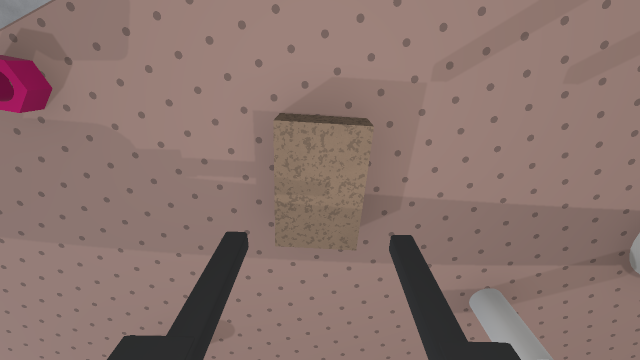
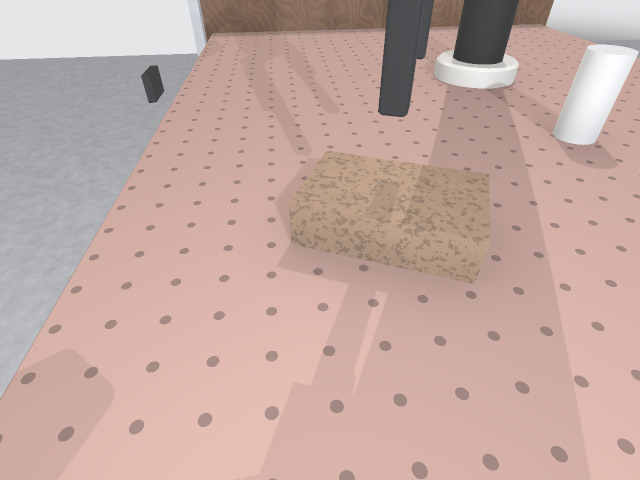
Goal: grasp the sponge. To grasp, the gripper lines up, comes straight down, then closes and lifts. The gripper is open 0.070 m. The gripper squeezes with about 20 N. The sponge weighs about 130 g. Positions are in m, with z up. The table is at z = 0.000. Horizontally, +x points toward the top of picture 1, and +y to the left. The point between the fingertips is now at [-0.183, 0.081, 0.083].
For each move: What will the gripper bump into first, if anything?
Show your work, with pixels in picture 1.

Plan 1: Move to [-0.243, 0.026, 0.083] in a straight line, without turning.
Path of the gripper's tip: [318, 240] to [412, 323]
Height above the table: 0.083 m to 0.083 m
Nothing is in the way.
Answer: Nothing
